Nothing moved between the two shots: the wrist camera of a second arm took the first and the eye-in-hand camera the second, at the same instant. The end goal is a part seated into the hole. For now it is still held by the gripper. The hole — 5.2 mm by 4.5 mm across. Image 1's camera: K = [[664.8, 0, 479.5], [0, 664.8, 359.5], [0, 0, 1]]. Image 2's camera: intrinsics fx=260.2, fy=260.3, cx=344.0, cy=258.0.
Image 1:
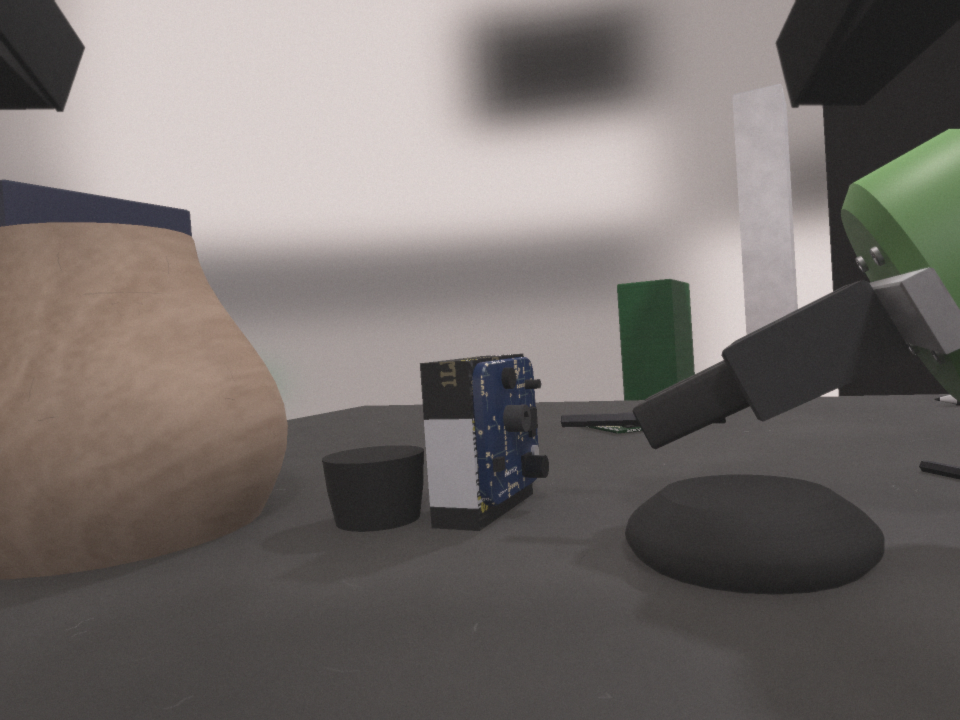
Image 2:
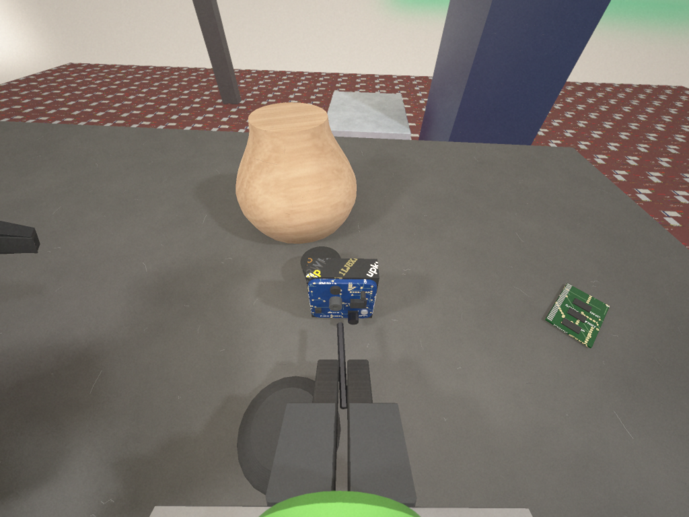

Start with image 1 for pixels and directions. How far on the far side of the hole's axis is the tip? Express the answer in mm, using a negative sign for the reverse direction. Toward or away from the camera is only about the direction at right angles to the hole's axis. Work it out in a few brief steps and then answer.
Image 1: tip at [562, 420], hole at [526, 418]
Image 2: tip at [340, 323], hole at [335, 307]
Let g be the gap along the axis, d the offset away from image 1's camera, and s the offset downward in image 1
s ≈ 1.1 mm
In image 1 it looks 11.7 mm out along the axis: 0.93 g + 0.36 d = 11.7
In image 2 it looks 3.4 mm across the axis (right is positive): 0.99 d - 0.1 s = 3.4
Solving: g = 11.2 mm, d = 3.5 mm
Answer: 3.5
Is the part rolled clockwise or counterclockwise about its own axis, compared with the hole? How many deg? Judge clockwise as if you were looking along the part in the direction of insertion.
Can't tell exactly from this view: somewhere between 17° clockwise and 18° counterclockwise. I'd look again from closer, or from another side.
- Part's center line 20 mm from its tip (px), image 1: [623, 419]
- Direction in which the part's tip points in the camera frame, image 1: [-0.93, 0.06, 0.36]
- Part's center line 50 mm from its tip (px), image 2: [344, 408]
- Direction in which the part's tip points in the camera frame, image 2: [-0.05, -0.74, 0.67]
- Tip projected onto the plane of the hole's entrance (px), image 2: [340, 308]
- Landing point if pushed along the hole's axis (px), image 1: [530, 421]
